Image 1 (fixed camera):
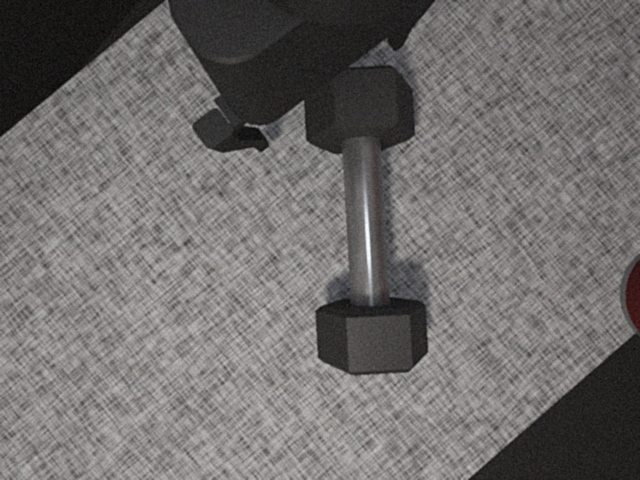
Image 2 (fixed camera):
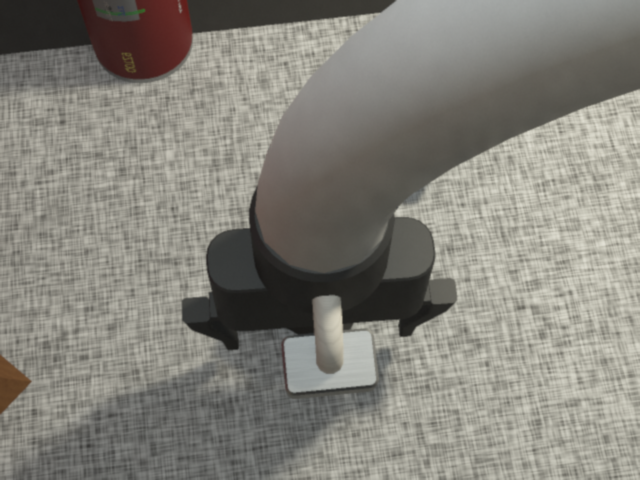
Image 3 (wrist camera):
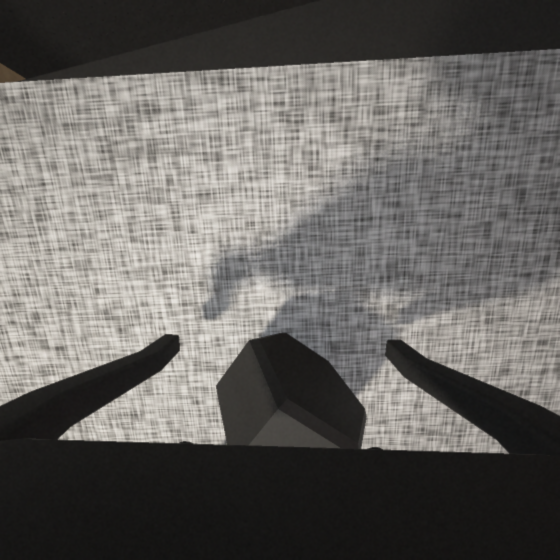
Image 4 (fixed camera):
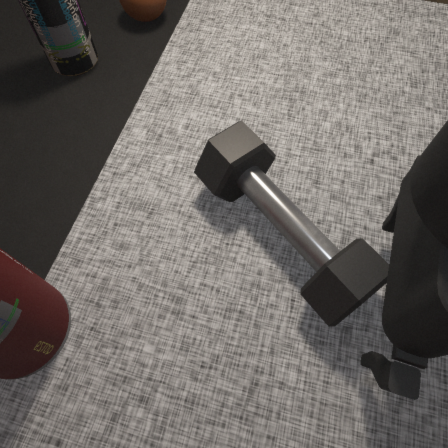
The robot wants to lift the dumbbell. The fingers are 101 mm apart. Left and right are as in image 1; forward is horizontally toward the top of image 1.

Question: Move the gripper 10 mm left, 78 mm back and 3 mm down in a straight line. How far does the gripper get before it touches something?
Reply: About 27 mm
